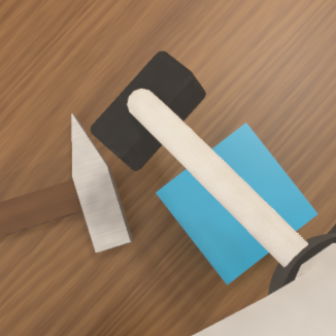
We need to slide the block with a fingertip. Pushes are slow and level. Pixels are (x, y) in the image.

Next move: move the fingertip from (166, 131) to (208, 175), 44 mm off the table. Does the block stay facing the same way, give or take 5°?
Yes
